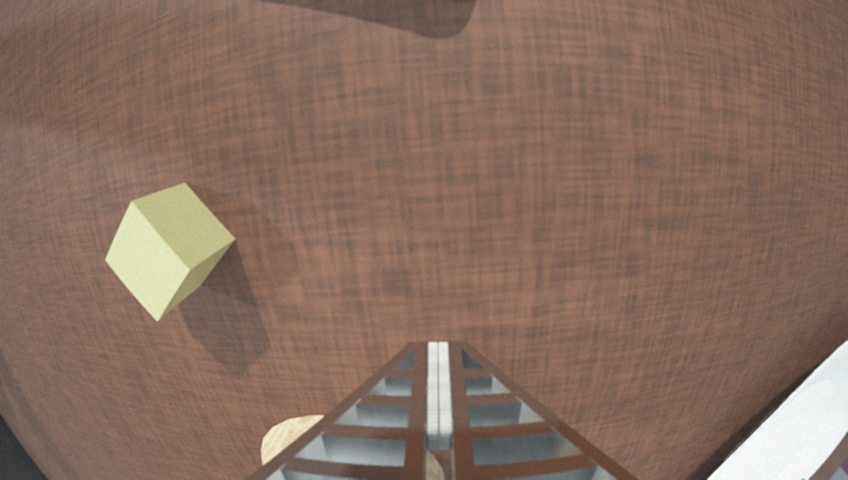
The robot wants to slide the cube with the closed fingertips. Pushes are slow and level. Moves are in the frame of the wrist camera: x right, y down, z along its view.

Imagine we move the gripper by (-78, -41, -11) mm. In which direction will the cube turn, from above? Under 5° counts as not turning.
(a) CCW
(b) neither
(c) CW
a

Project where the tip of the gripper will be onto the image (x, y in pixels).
(159, 200)

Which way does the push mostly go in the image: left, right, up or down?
left

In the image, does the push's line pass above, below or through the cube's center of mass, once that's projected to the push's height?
Above it
